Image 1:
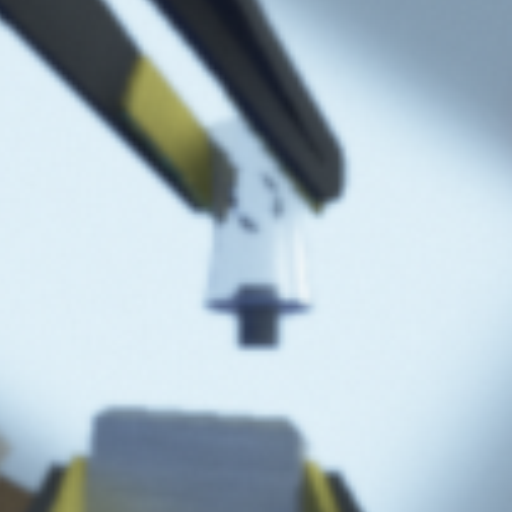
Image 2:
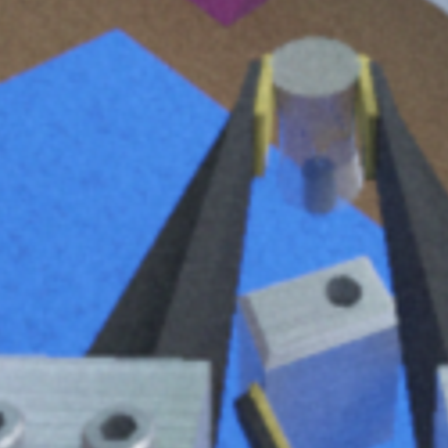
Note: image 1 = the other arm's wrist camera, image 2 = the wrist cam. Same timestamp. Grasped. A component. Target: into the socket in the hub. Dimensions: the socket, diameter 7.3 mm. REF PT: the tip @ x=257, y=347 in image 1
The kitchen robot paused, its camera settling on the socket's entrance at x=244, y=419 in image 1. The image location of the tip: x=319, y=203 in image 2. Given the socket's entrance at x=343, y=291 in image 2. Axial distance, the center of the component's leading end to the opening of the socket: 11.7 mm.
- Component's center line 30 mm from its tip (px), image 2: x=315, y=77
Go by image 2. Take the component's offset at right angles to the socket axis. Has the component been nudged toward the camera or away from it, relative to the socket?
Away from it
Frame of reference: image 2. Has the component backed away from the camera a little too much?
Yes
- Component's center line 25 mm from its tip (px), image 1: x=259, y=180
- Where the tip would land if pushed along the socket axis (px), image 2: x=318, y=248
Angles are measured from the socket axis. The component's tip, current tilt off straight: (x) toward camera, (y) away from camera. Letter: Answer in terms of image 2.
y
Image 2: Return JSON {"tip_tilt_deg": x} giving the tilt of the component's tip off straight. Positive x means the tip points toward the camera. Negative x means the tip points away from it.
{"tip_tilt_deg": -3}
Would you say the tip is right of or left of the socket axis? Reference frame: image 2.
Left
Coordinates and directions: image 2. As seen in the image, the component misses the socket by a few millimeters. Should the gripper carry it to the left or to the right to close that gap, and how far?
To the right, 5.1 mm
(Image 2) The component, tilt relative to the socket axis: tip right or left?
Right
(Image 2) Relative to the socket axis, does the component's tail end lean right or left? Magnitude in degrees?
Left, 3 degrees
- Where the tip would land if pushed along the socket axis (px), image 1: x=251, y=428
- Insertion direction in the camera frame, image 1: [-0.09, 0.97, -0.21]
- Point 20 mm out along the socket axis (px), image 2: x=347, y=209
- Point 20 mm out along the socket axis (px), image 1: x=256, y=273
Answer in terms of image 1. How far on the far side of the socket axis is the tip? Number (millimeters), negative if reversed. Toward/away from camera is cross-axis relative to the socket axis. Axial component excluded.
10.9
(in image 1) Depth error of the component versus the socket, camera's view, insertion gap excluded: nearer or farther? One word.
farther
